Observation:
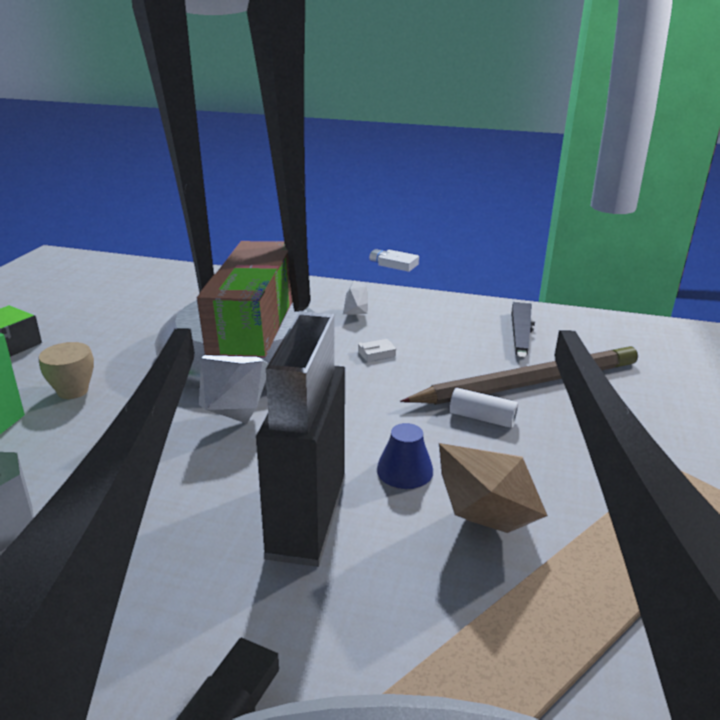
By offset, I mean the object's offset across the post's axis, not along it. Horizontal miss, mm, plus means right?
-15.8 mm
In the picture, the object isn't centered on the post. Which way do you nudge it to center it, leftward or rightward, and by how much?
Rightward, 15.8 mm
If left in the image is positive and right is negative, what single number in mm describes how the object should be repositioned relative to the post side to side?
-15.8 mm
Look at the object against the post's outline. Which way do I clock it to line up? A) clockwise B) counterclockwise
A
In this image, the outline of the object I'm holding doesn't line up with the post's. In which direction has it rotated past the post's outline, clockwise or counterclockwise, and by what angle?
Counterclockwise, 3°.
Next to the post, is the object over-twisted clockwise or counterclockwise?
counterclockwise
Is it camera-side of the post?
Yes.
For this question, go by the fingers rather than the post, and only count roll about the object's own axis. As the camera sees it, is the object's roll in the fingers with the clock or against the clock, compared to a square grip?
with the clock
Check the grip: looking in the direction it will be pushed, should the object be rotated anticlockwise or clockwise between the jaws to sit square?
It should be rotated anticlockwise between the jaws.
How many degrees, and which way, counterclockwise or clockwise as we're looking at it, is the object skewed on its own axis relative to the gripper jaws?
25 degrees clockwise
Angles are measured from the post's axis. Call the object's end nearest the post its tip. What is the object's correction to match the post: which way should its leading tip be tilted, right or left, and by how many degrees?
Left, 2 degrees
